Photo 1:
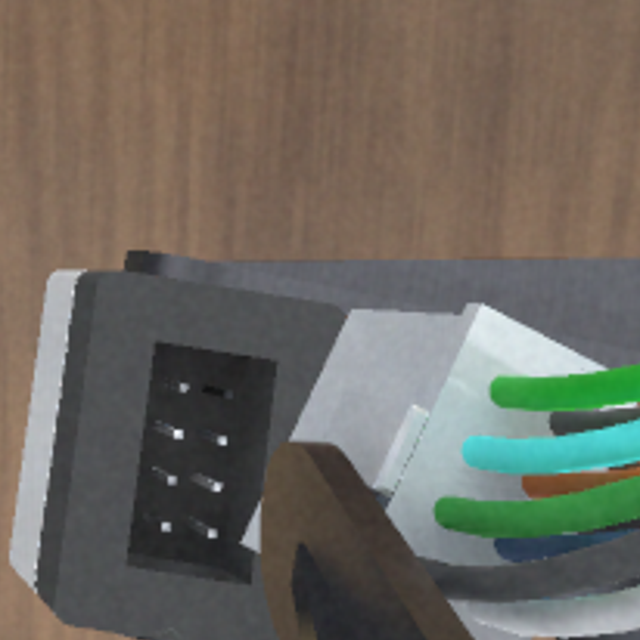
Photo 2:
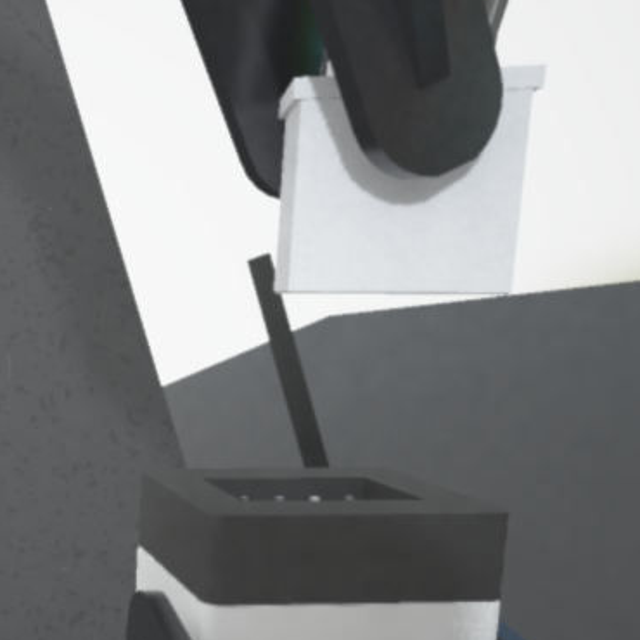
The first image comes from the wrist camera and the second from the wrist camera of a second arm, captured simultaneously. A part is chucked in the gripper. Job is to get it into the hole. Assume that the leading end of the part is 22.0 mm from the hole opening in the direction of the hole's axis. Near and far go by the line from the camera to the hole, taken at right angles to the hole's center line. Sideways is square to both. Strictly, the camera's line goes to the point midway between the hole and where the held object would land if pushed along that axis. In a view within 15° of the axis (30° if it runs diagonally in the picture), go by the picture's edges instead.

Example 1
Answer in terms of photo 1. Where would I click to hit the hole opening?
(202, 462)

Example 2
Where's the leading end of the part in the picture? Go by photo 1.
(359, 457)

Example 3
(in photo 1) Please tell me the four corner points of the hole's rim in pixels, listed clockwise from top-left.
(154, 341), (277, 360), (250, 586), (125, 566)

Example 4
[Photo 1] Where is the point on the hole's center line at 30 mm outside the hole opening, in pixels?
(327, 515)

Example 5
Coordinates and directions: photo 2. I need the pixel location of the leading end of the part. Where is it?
(382, 294)

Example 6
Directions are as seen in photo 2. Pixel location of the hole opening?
(307, 488)

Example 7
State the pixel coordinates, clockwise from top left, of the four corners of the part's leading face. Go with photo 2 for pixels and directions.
(273, 293), (471, 295), (511, 295), (288, 293)

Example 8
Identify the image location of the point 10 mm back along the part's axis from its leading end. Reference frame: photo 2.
(390, 196)

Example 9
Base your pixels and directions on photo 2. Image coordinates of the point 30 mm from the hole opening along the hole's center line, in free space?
(326, 219)

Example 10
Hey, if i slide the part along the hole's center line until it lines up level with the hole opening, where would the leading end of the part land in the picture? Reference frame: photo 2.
(365, 498)

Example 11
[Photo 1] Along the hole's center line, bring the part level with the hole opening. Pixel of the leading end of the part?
(263, 428)

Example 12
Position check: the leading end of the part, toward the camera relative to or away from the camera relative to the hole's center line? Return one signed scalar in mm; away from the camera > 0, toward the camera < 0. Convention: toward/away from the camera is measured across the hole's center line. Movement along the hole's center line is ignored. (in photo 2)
-2.5

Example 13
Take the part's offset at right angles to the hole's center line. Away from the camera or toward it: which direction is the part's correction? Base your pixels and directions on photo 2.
Away from the camera.

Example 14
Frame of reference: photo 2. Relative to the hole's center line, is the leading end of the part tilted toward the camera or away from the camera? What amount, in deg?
0°

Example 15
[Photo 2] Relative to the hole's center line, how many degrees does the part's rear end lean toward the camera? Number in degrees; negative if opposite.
0

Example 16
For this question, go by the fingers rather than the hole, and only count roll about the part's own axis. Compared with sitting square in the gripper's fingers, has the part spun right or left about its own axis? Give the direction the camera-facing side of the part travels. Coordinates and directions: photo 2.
left

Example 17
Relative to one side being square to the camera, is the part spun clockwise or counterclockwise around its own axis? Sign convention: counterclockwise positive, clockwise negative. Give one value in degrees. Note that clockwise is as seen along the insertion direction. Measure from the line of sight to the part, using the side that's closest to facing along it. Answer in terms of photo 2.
13

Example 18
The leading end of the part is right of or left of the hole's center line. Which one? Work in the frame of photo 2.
right

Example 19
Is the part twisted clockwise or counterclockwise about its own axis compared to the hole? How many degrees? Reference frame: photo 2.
clockwise, 19°

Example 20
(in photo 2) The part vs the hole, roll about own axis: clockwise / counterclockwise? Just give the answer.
clockwise
